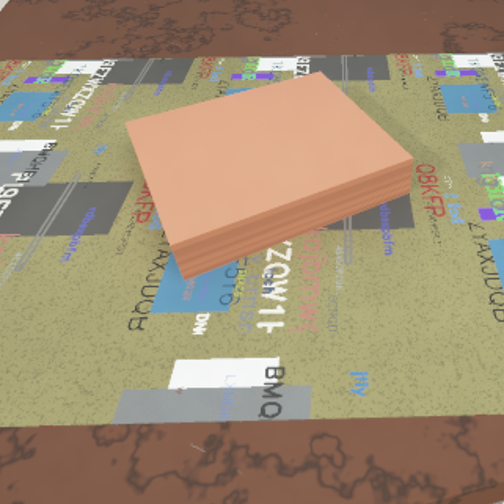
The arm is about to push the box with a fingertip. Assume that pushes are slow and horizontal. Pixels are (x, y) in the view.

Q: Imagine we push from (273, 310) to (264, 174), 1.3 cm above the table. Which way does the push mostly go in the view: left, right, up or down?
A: up

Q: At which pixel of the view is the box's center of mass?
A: (264, 156)

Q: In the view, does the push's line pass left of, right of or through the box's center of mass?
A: Through it

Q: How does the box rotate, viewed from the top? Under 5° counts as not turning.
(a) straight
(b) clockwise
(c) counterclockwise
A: a
